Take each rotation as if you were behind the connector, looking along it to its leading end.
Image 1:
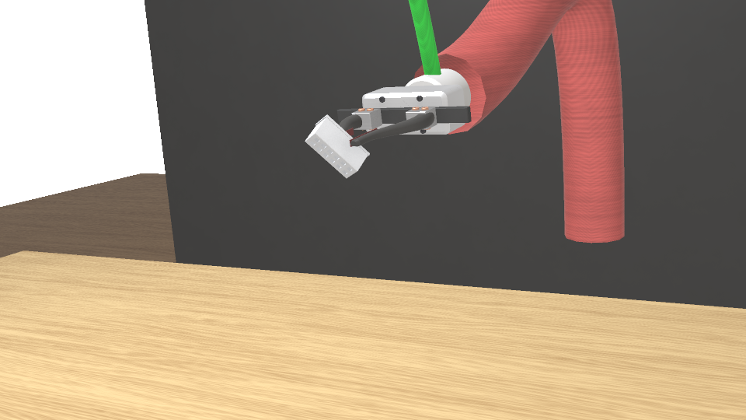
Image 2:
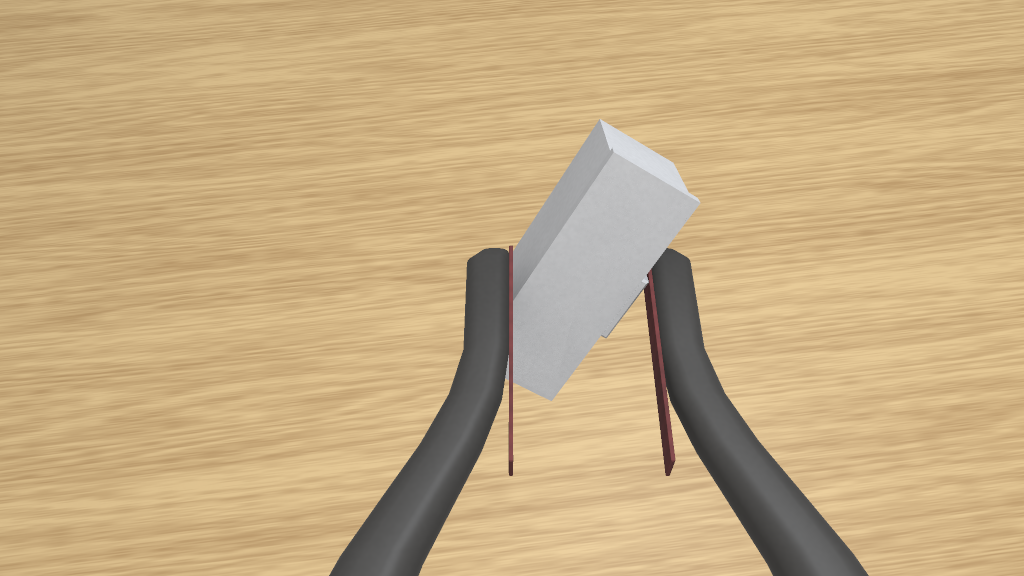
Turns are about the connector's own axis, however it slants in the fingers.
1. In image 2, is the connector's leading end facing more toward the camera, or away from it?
Away
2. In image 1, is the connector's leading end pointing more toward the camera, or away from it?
Toward
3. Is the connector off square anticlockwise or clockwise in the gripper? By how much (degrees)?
Clockwise, 31°
